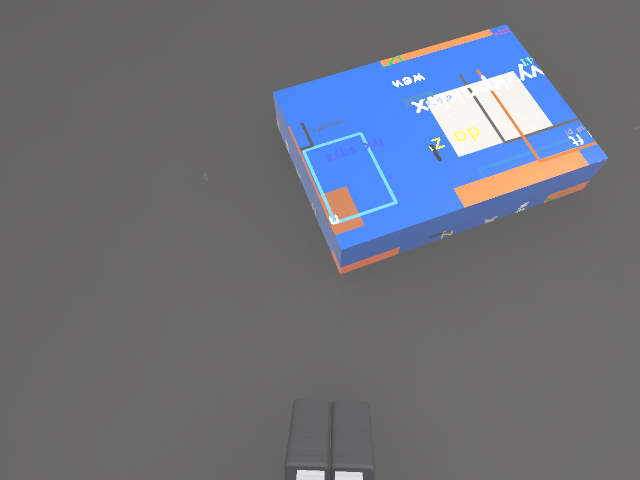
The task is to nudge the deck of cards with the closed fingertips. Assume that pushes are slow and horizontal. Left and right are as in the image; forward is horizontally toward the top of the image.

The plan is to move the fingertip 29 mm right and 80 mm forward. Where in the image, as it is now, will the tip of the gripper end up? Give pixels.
(422, 158)

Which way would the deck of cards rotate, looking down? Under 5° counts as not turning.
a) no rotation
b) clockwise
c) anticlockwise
b
